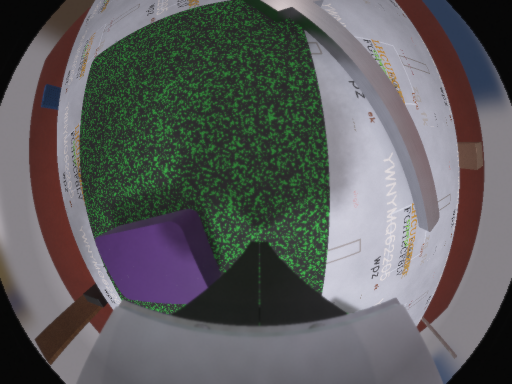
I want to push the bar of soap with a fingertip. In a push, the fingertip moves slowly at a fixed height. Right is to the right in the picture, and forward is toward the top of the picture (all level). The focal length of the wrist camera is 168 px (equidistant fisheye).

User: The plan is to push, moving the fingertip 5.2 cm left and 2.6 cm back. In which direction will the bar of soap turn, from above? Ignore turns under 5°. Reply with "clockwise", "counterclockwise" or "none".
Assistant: clockwise
